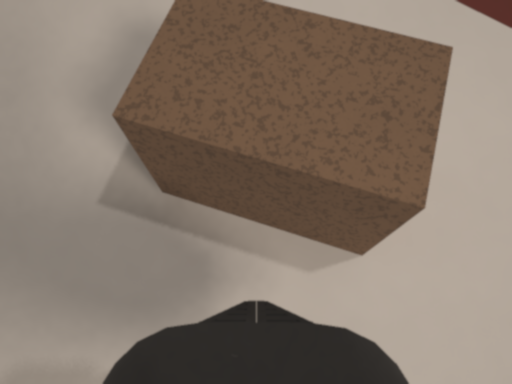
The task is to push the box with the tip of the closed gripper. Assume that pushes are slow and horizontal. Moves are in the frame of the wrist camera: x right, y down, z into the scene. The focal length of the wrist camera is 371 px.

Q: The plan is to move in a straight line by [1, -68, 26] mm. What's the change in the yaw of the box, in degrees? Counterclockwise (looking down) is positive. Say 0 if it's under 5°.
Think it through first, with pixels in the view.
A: The push goes from [256, 319] to [259, 144].
In the view, it goes mostly up.
The center of mass is at [282, 132].
The push's line passes left of the center of mass.
Pushing up, left of the center of mass, turns it clockwise.
Answer: -12
